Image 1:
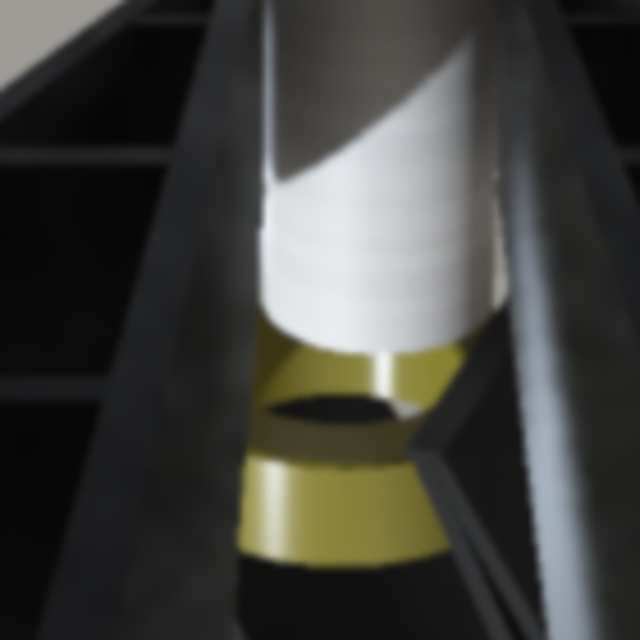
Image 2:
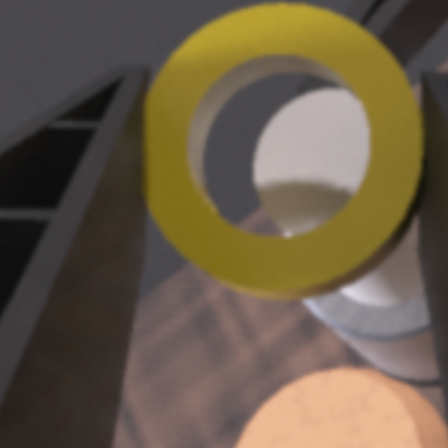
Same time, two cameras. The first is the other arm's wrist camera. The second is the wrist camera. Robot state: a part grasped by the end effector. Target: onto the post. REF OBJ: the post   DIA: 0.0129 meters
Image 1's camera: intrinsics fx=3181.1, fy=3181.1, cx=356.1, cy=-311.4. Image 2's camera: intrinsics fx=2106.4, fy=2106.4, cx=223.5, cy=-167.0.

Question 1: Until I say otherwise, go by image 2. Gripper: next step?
Move the part 2.7 mm right. Then guide it straight on.
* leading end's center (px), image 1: (342, 360)
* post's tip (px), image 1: (378, 294)
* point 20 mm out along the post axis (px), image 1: (375, 604)
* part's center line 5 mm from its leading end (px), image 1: (342, 437)
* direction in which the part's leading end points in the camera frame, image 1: [0.01, -0.95, -0.31]
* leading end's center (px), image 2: (289, 159)
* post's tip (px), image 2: (333, 167)
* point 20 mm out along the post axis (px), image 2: (297, 117)
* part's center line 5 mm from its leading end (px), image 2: (280, 146)
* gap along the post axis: 5.2 mm
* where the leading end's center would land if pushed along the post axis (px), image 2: (299, 171)
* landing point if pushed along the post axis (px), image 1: (343, 277)

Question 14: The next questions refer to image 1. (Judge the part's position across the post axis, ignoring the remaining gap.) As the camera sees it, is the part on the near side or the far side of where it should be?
the far side

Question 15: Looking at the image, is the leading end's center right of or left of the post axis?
left

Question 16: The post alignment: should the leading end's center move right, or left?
right
